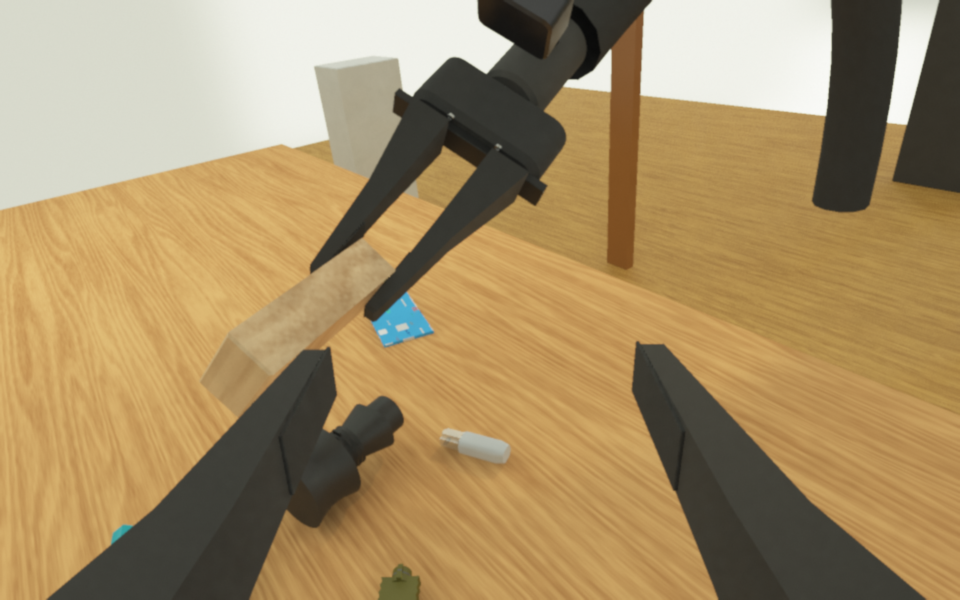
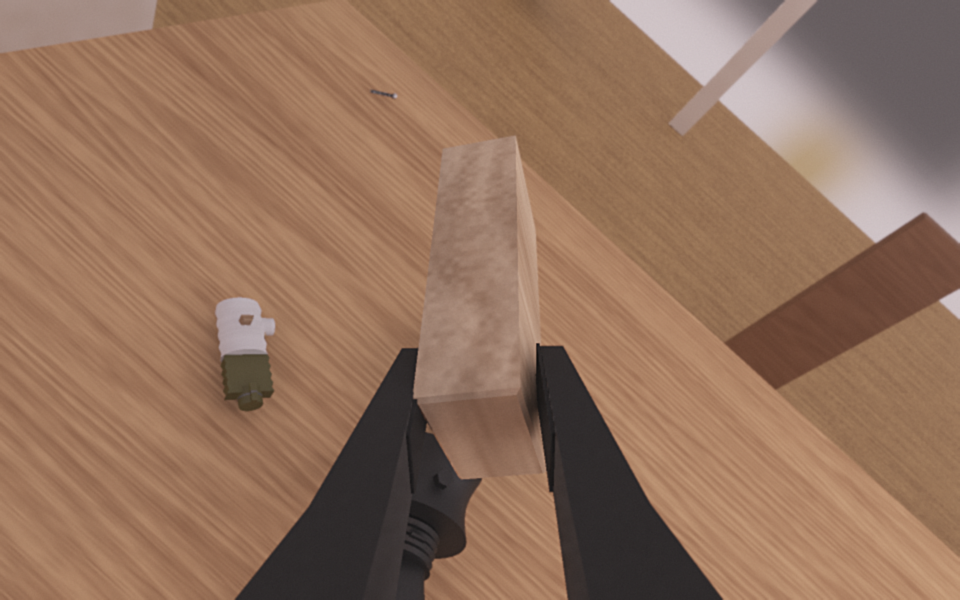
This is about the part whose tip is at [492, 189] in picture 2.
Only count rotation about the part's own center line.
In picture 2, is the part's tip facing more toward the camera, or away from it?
away

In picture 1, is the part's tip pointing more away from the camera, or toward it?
toward

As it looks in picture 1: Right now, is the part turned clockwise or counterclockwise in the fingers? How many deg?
clockwise, 11 degrees

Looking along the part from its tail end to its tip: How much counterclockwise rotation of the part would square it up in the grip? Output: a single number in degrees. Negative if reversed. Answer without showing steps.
-11

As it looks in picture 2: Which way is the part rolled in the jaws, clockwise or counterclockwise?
counterclockwise

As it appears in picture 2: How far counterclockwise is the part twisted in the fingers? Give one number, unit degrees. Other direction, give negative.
11
